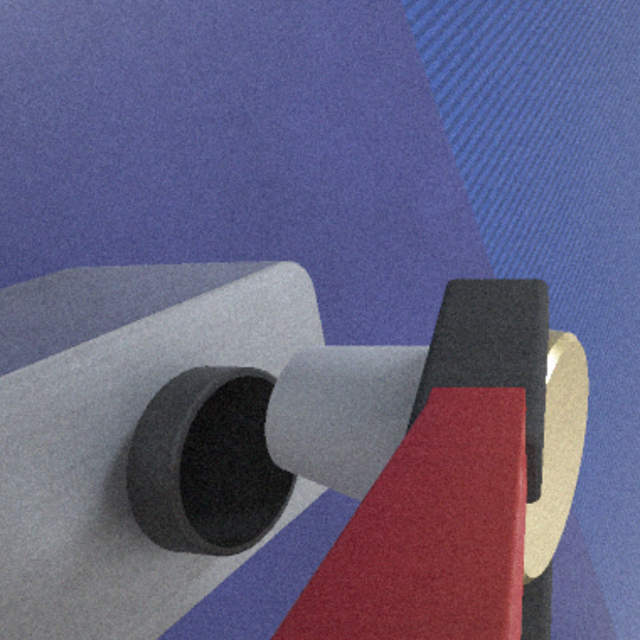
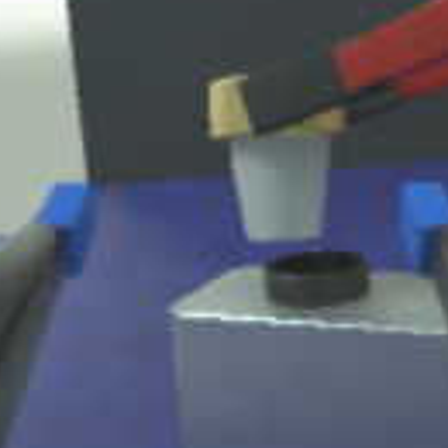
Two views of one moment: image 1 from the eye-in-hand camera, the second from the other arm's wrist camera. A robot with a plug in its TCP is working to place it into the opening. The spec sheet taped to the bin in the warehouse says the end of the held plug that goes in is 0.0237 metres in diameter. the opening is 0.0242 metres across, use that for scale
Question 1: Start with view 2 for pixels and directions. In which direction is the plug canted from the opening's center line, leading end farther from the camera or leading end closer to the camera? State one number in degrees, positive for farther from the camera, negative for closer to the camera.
-10
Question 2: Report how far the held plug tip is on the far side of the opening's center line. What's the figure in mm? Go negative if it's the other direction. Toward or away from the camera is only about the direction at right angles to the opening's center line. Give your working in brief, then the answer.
View 2: leading end at x=284, y=237, opening at x=315, y=262
View 1: leading end at x=303, y=407, opening at x=244, y=459
Let g be the gap along the axis, d the offset away from view 2's camera, and s the offset to the right in view 2
s ≈ -7.2 mm
In view 2 it looks 6.6 mm out along the axis: 0.97 g + 0.26 d = 6.6
In view 1 it looks -7.9 mm across the axis (down is positive): 0.58 d + 0.81 s = -7.9
Solving: g = 7.8 mm, d = -3.6 mm
Final answer: -3.6
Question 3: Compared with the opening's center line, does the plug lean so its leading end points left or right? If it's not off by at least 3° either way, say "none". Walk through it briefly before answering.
Leading end at x=284, y=237
20 mm back along its center line: x=280, y=156
If it were straight, that would be at x=277, y=157
The difference has a component of 2.3 px right
At about 4.08 px/mm, that's 2.3 / 4.08 = 0.6 mm
Its rear end leans asin(0.6 / 20) = 2° that way, so its leading end points left
Final answer: none
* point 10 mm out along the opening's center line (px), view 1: x=302, y=463
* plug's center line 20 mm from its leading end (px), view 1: x=429, y=431
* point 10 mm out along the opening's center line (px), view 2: x=312, y=224
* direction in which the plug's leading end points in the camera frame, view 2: [0.05, 1.00, 0.01]
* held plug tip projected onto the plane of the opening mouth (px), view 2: x=286, y=268
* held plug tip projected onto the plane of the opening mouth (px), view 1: x=259, y=405
